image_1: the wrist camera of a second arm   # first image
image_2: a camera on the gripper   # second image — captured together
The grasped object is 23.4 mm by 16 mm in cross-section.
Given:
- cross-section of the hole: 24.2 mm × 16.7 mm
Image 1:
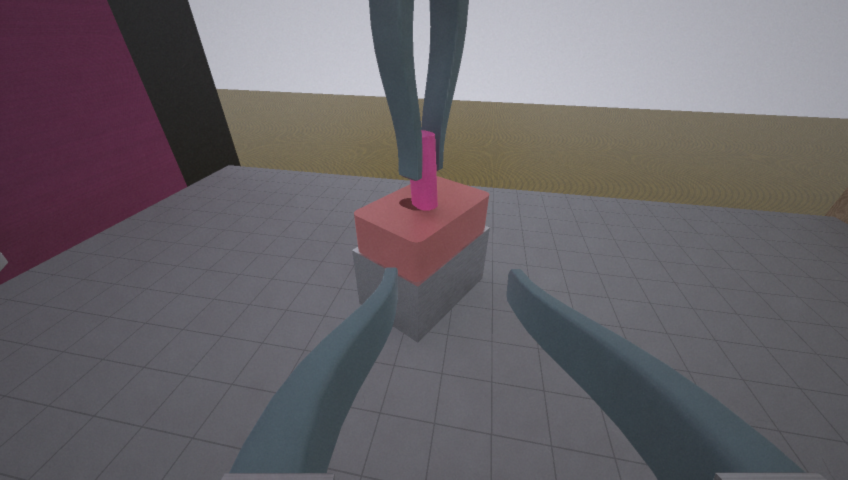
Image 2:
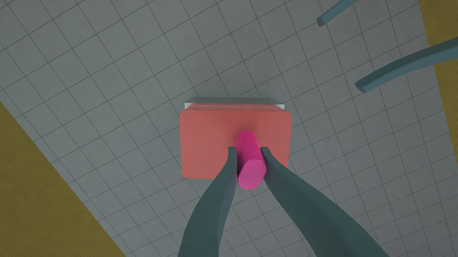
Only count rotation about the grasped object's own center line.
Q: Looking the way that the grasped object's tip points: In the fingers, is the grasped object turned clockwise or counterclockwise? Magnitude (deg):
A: 20.6° clockwise
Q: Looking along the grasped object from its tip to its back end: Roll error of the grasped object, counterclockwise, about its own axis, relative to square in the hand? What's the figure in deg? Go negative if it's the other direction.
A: 20.6
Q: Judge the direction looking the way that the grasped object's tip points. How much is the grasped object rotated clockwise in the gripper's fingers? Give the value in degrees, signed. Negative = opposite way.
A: 20.6
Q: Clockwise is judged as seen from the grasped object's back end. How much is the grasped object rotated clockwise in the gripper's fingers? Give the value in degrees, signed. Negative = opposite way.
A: 20.6
